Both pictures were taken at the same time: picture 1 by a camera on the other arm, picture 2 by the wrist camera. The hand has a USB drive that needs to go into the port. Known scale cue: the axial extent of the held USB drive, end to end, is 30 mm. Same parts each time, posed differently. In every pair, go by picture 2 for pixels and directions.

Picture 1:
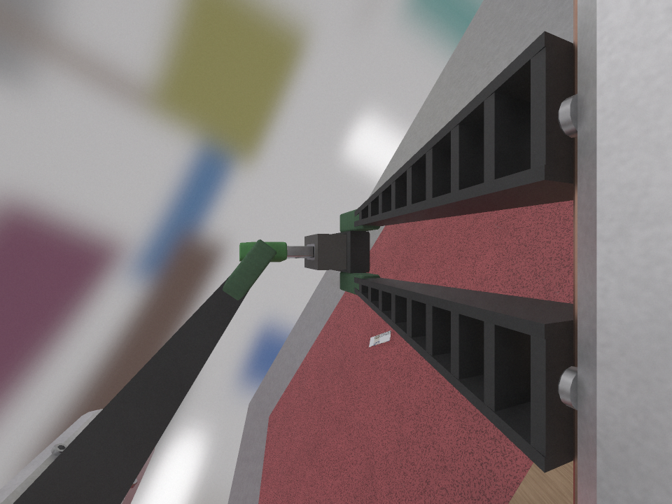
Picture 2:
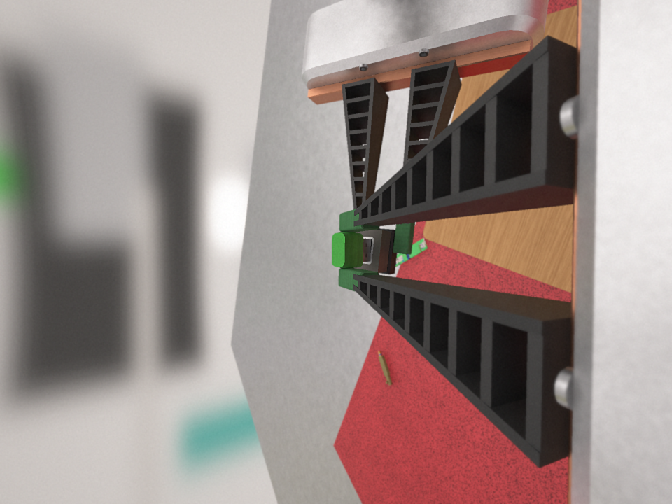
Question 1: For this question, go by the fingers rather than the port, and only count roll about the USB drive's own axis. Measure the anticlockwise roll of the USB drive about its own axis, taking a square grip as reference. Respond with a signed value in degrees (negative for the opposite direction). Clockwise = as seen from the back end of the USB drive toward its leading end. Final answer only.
0
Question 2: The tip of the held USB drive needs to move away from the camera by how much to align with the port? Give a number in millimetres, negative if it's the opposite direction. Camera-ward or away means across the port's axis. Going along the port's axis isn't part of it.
0.2
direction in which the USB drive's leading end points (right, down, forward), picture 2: [0.52, 0.00, 0.86]
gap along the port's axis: 0.1 mm

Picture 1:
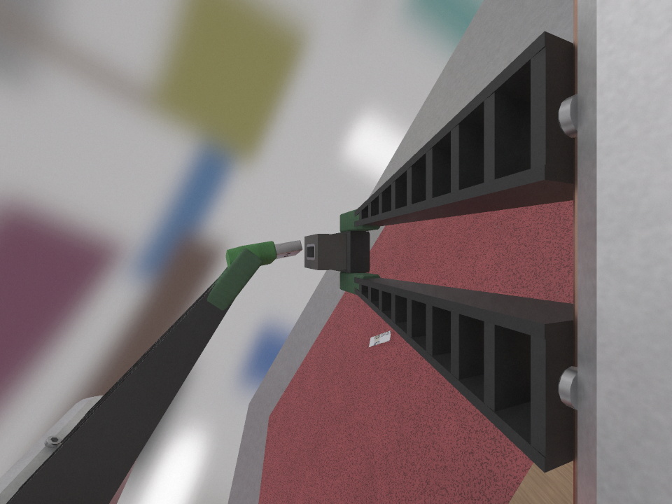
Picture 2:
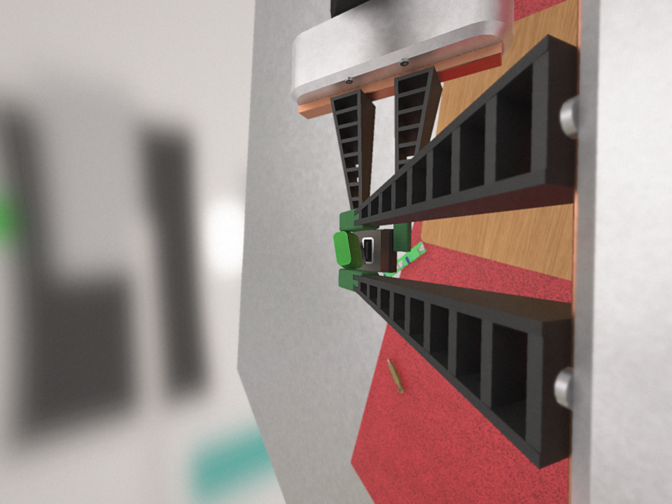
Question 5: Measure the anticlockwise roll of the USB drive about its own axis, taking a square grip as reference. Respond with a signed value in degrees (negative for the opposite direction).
12
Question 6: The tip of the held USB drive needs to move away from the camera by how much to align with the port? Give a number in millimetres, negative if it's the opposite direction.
-1.9
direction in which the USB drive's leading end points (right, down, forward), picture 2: [0.35, 0.09, 0.93]
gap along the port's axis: 5.4 mm

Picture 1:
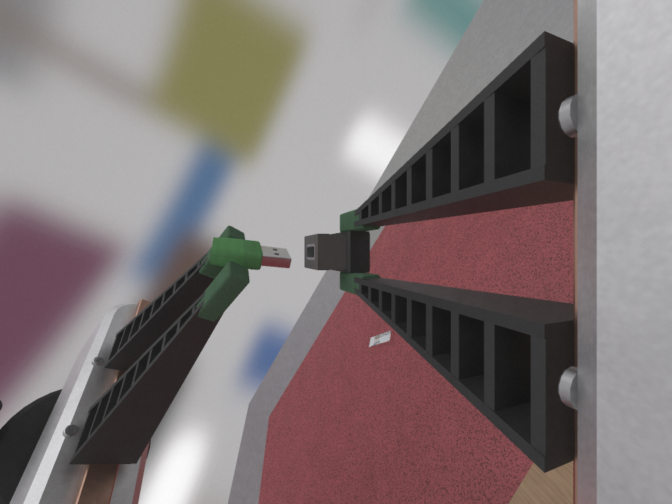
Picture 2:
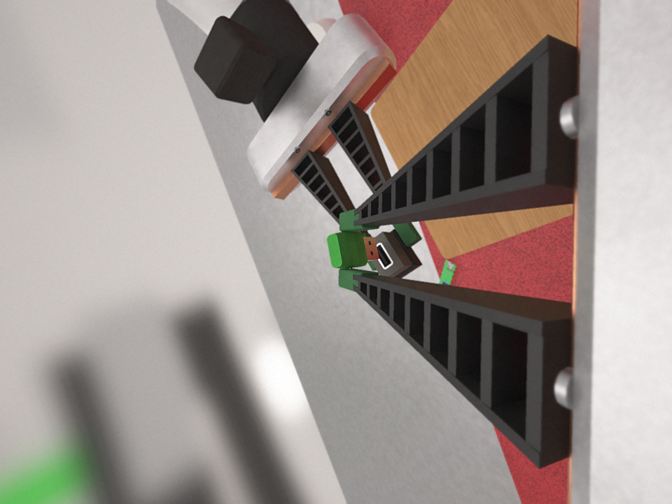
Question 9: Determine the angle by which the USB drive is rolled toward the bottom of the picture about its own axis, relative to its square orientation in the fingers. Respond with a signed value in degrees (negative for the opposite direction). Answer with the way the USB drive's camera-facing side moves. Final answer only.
-13
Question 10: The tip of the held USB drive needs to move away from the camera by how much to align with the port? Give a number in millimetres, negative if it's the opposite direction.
0.6
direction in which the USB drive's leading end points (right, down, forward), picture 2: [0.68, -0.04, 0.73]
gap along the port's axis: 10.8 mm

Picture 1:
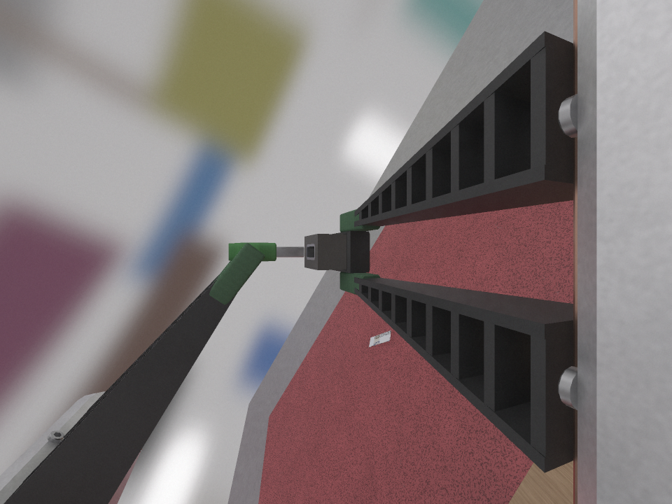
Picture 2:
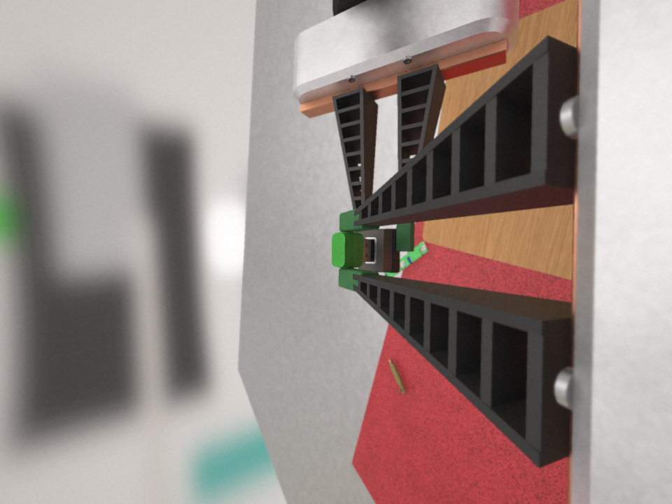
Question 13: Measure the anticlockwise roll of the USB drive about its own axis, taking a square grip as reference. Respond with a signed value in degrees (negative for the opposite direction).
0
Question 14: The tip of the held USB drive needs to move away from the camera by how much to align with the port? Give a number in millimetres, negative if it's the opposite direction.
0.0
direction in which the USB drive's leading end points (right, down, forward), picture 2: [0.52, 0.00, 0.86]
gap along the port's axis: 4.5 mm

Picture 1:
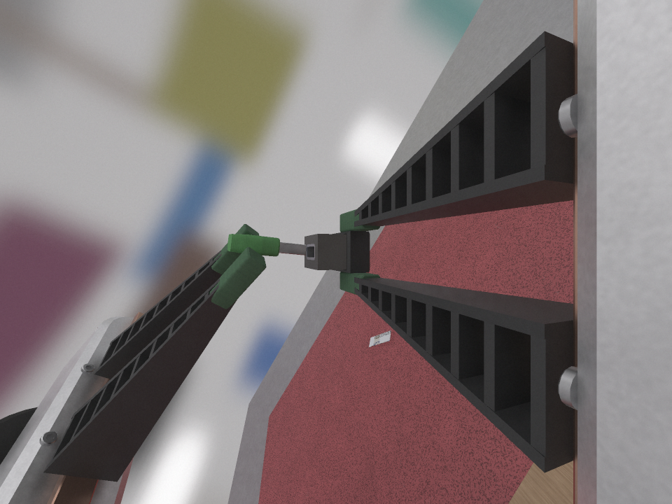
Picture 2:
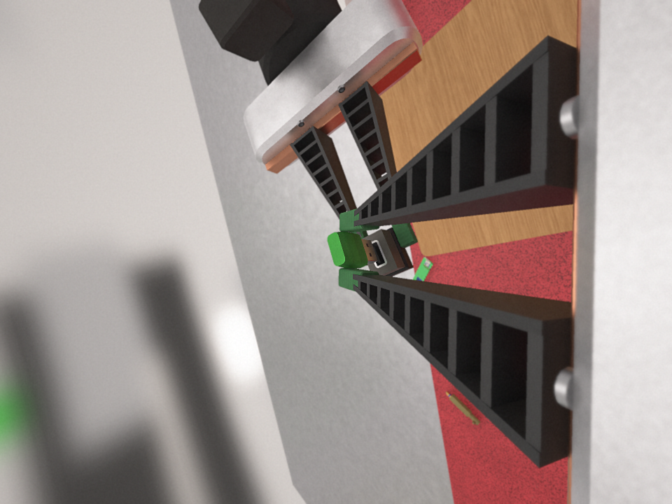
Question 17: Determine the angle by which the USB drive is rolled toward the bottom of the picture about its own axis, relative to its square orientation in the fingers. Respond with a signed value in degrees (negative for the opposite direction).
-23
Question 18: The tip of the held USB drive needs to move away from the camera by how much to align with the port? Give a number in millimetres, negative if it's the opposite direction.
-1.5
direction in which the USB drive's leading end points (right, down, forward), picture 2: [0.62, 0.05, 0.79]
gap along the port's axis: 4.4 mm
